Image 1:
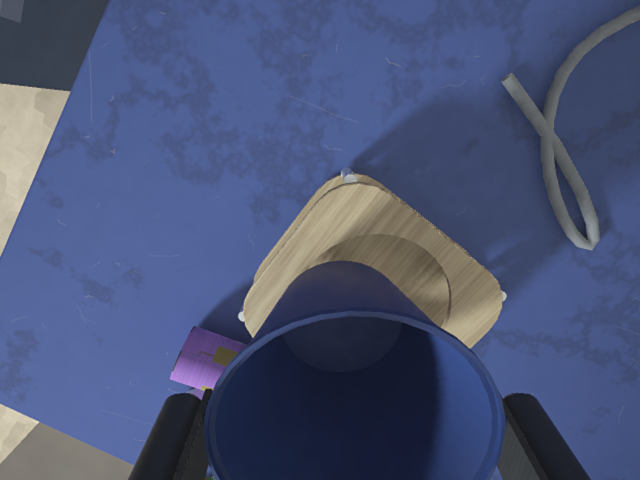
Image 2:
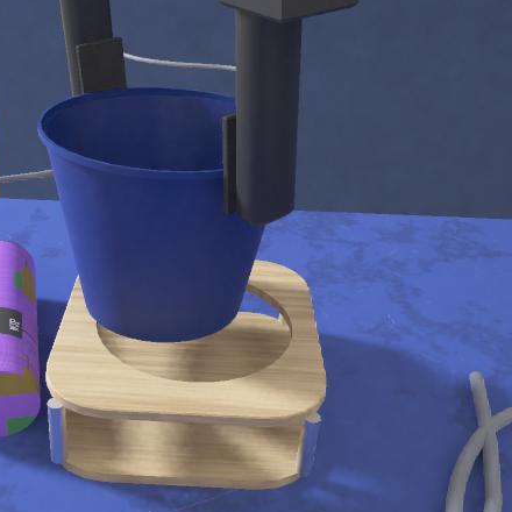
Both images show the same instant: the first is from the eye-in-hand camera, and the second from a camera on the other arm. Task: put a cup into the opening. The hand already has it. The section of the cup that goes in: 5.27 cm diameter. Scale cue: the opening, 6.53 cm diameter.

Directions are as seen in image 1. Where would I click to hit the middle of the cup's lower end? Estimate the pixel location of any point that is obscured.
(340, 319)

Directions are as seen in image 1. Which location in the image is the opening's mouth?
(373, 308)

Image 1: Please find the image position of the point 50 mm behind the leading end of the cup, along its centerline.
(350, 410)

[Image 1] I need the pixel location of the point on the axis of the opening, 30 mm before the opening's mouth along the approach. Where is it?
(385, 351)

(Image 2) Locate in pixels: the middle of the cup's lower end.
(163, 297)

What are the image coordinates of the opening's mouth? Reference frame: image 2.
(195, 321)

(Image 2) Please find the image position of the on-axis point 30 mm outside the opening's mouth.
(200, 241)

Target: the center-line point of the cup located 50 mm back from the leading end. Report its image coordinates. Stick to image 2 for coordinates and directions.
(168, 160)

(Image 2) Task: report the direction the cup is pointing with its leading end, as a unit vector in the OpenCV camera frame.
[-0.07, 0.86, 0.50]

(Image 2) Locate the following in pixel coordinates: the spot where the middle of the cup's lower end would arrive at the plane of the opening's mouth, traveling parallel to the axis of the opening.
(163, 305)

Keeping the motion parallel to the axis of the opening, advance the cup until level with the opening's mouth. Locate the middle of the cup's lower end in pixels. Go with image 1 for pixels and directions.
(340, 316)

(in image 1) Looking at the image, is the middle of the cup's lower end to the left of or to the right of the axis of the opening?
left

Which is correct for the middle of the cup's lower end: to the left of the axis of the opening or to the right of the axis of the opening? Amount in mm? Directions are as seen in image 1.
left, 14.3 mm

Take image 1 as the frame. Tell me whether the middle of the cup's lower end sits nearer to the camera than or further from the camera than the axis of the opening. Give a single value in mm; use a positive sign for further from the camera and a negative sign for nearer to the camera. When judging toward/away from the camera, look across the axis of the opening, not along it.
0.9

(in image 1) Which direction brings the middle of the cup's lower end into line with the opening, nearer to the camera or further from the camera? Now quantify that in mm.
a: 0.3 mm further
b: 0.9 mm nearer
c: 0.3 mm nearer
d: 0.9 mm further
b

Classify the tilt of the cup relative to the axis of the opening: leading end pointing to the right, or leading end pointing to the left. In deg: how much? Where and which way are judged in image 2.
0°

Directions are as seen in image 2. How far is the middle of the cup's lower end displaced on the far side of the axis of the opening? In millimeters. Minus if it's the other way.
9.1

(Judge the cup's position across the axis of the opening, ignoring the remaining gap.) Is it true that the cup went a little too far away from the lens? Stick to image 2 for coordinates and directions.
Yes
